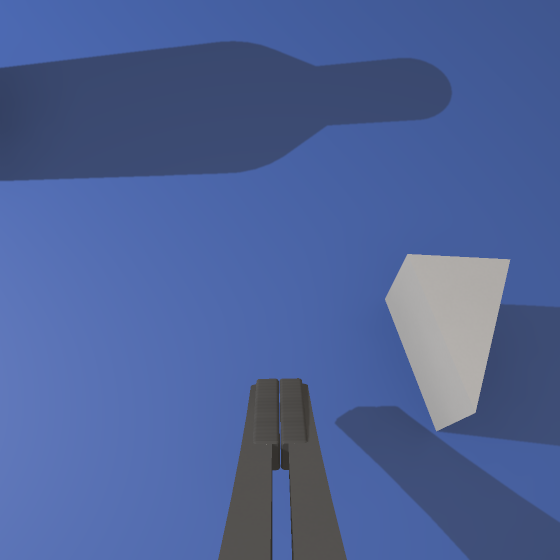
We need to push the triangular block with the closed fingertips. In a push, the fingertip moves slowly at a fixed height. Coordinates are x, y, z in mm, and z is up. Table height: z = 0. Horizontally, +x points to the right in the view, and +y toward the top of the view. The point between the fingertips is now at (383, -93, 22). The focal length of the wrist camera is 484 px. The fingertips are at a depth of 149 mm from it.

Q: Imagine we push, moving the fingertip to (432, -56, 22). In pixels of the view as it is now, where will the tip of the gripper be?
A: (422, 279)

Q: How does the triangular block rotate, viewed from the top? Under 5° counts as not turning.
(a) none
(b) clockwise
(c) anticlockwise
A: b
